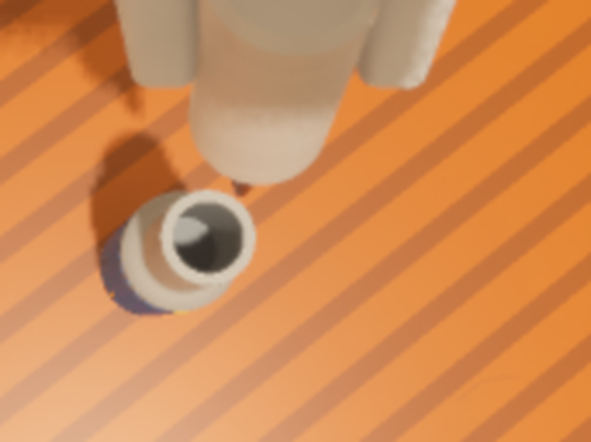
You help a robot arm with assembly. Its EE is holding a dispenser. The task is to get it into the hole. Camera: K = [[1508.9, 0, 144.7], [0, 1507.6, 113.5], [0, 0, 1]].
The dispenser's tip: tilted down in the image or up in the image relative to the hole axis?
down
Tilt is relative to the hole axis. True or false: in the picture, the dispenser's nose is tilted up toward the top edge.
False
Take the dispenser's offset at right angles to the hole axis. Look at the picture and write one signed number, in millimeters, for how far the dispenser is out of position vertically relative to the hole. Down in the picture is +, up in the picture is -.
-4 mm
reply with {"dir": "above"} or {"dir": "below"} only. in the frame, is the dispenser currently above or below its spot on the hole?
{"dir": "above"}
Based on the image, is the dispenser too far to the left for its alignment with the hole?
No
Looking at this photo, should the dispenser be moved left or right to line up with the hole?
It should be moved left.
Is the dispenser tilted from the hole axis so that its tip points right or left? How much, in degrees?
5° right
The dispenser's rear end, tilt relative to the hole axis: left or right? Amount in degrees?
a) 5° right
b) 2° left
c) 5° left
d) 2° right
c
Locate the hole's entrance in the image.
(208, 237)
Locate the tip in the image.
(240, 190)
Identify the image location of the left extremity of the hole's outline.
(172, 237)
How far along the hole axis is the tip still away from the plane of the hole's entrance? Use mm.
Unclear when looking along the axis: probably 14 to 34 mm. A look from the side would help.
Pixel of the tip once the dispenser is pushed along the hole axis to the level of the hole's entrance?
(214, 207)
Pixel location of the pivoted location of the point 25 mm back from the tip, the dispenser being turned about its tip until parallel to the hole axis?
(279, 165)
